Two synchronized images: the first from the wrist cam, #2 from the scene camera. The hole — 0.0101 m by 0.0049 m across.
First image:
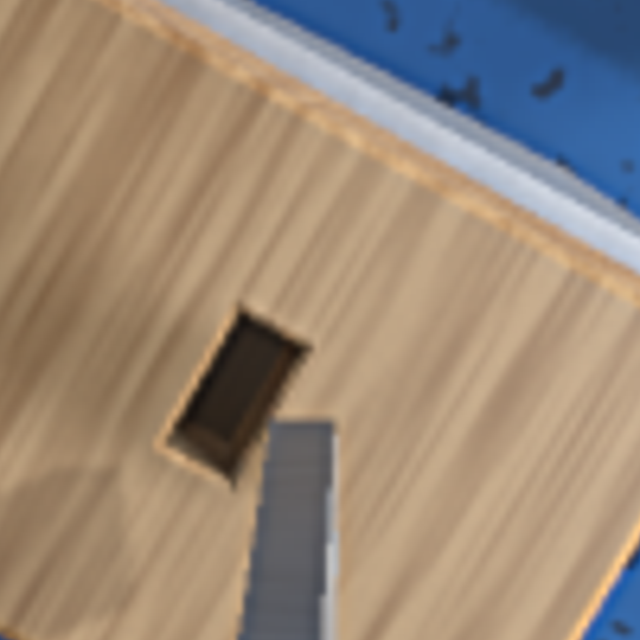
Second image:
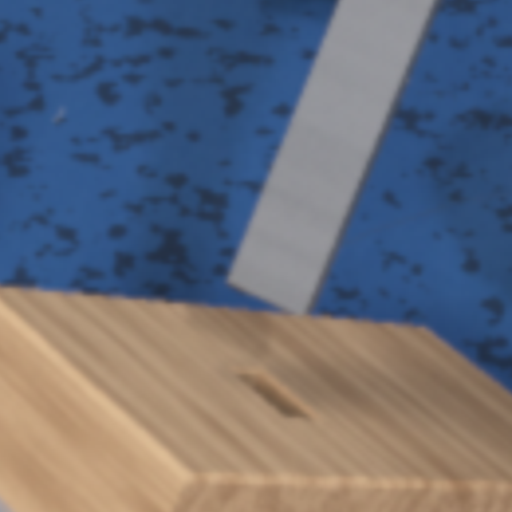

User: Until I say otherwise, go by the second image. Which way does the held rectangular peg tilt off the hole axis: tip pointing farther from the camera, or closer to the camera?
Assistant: closer
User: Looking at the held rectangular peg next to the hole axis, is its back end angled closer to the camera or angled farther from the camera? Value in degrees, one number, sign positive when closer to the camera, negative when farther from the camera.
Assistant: -3
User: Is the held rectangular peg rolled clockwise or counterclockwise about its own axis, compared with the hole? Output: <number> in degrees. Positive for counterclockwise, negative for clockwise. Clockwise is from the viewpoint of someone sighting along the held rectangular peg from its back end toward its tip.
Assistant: 31
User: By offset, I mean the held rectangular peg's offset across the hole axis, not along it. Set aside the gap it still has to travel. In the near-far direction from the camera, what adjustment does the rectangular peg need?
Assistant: Move it farther from the camera.
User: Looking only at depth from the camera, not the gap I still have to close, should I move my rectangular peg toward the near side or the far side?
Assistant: Toward the far side.
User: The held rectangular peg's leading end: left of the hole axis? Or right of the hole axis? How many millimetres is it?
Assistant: 4.6 mm left
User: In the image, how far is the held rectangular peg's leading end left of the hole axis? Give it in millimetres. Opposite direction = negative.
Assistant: 4.6
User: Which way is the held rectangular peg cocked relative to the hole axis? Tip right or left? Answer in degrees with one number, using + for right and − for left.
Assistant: 1
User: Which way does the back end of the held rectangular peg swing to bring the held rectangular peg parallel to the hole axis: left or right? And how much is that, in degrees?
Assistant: 1° right
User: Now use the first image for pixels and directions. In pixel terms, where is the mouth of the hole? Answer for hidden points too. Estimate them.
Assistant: [233, 396]
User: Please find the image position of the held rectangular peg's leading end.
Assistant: [304, 490]
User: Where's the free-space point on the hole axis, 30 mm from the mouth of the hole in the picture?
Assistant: [230, 499]
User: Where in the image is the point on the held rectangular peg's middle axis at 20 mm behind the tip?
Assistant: [296, 581]
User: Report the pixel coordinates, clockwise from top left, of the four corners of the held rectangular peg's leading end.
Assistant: [270, 418], [335, 417], [338, 561], [273, 562]
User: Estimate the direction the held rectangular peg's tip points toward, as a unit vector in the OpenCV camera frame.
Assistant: [0.02, -0.22, 0.98]
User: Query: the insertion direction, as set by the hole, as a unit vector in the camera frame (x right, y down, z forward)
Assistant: [-0.02, -0.18, 0.98]
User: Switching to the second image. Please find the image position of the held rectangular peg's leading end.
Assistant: [269, 298]
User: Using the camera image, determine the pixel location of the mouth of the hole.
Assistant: [274, 392]
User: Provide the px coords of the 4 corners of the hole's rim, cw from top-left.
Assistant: [231, 368], [262, 371], [317, 416], [286, 415]
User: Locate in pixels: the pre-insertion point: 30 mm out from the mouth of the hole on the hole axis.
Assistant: [383, 147]
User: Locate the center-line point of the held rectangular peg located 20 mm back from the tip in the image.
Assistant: [339, 127]
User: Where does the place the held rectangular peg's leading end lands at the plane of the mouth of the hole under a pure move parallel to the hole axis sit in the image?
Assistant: [231, 385]
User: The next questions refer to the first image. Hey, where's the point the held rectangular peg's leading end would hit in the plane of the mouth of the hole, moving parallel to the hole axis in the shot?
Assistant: [301, 454]
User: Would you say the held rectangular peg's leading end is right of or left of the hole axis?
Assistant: right
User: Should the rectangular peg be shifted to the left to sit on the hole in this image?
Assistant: Yes
